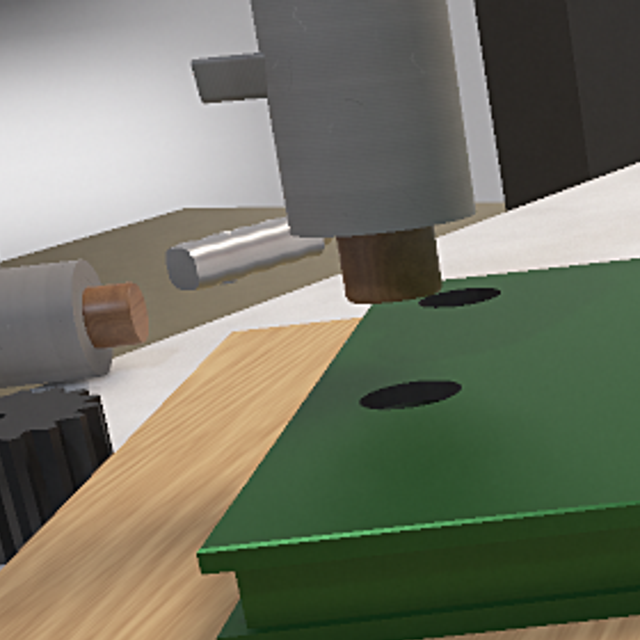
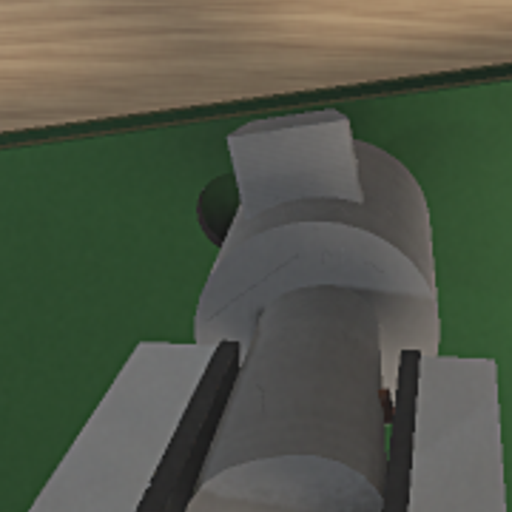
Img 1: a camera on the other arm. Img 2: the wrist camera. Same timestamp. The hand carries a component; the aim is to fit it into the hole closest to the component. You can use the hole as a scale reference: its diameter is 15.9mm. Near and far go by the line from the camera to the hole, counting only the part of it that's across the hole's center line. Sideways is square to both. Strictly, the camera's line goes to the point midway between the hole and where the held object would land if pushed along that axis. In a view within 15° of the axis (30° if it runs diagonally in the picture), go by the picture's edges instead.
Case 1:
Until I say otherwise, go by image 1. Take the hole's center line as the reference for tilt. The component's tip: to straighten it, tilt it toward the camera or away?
Away, by 3°.

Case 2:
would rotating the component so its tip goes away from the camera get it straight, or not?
yes

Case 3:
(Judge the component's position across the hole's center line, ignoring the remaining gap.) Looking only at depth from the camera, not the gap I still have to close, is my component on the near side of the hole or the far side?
It's on the far side.
